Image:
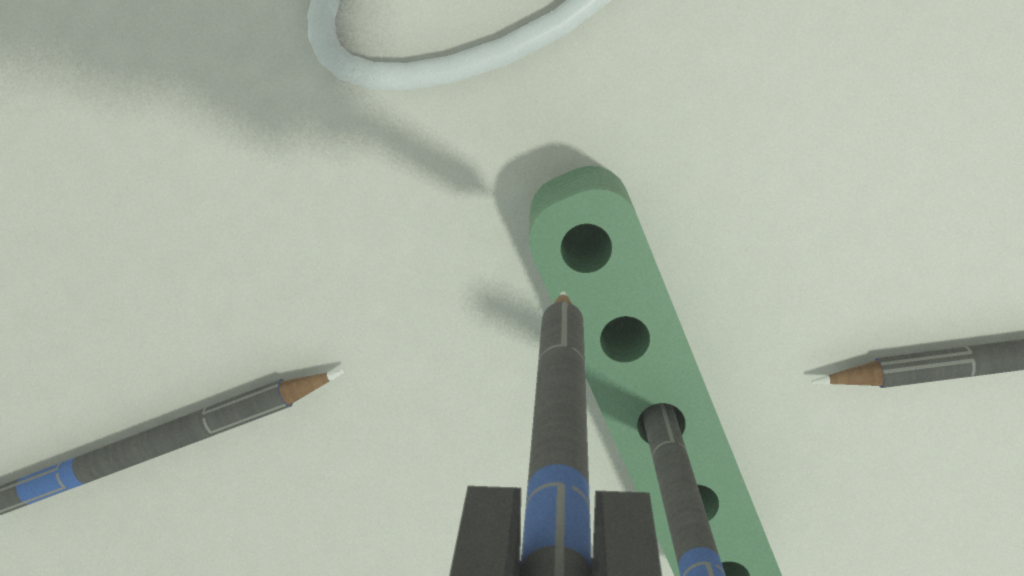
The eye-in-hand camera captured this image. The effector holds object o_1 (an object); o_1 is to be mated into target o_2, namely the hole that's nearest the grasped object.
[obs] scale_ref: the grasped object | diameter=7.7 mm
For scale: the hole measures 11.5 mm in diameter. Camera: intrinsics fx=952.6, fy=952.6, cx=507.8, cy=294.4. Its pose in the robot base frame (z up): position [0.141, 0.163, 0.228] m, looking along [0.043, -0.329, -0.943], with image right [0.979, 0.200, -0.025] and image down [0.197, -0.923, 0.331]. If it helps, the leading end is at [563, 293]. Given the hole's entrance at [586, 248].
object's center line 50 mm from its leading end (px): [560, 396]
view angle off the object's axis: 18 deg
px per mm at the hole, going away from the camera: 4.3
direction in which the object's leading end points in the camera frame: [0.06, -0.31, 0.95]
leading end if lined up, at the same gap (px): [591, 278]
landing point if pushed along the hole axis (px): [560, 261]

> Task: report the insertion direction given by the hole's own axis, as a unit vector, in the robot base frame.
[0.00, 0.00, -1.00]

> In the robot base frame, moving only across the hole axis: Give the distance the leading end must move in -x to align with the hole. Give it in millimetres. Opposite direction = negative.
-4.9

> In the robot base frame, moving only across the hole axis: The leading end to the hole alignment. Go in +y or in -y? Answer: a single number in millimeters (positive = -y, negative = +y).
-4.2

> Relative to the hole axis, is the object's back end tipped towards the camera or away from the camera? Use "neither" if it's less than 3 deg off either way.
neither

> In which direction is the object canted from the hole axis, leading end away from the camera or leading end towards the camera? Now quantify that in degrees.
away, 1 deg

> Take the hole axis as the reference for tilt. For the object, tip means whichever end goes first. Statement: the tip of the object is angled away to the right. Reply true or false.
true

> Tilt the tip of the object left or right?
Left

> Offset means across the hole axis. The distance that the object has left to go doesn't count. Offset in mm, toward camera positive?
-2.2 mm

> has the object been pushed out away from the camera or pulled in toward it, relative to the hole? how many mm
pushed out away from the camera, 2.2 mm
